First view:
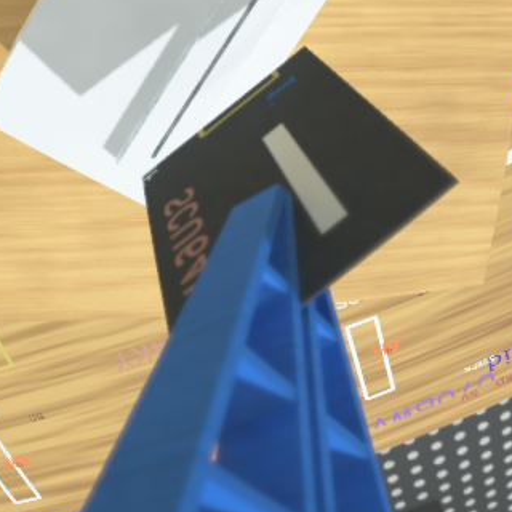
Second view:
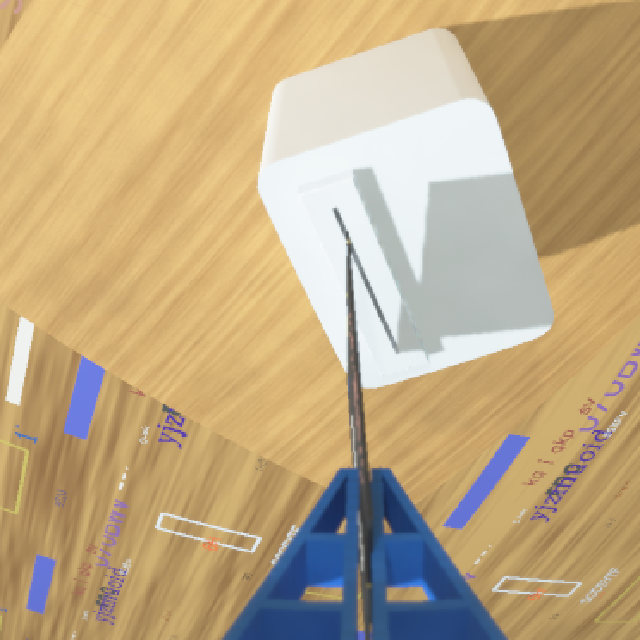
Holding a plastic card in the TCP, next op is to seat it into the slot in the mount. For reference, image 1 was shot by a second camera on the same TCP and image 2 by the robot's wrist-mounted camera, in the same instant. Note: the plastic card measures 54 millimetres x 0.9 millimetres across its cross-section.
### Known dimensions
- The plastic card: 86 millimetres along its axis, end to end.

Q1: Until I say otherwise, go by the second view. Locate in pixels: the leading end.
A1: (348, 314)
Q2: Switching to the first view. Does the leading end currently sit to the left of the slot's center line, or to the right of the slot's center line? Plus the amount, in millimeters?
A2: Right, 1.2 mm
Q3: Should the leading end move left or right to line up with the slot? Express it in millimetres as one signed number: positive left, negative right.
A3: 1.2
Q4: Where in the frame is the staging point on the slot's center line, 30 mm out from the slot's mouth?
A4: (219, 117)
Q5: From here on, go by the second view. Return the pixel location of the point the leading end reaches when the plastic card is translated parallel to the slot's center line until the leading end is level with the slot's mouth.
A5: (346, 285)
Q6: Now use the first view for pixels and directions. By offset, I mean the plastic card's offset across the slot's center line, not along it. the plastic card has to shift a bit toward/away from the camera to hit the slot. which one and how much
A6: toward, 5.9 mm
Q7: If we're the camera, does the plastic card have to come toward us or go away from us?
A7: toward us
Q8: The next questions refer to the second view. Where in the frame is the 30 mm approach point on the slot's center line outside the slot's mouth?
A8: (374, 355)
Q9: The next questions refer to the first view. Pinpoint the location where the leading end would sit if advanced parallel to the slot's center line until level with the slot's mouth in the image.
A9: (215, 95)
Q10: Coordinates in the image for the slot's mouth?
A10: (204, 77)
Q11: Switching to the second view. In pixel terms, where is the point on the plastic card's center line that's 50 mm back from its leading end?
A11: (358, 457)
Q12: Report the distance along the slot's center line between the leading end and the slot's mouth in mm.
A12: 13.5 mm
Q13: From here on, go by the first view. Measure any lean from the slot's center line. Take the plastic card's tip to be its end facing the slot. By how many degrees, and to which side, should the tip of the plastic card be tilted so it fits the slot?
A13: 2° to the right
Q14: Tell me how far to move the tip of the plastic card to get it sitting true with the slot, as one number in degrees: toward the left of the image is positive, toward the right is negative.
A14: -2°
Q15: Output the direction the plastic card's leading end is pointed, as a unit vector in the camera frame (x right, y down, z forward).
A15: [-0.23, -0.28, 0.93]
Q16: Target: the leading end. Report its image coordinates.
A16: (223, 112)
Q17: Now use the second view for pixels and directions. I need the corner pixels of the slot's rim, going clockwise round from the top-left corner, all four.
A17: (333, 211), (338, 209), (399, 351), (395, 352)
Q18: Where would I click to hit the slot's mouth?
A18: (368, 286)
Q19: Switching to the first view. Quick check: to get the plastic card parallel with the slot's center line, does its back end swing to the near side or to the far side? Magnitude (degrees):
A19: Far side, 2°
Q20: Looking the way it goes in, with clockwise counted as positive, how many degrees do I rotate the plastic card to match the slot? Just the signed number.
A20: -19
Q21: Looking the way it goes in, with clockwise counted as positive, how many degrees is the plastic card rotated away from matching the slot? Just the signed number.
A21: +19
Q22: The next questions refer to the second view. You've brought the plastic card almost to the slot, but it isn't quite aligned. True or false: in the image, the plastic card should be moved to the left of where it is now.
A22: False
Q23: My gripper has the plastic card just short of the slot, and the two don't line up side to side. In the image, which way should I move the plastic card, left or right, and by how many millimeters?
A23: Right, 6.0 mm
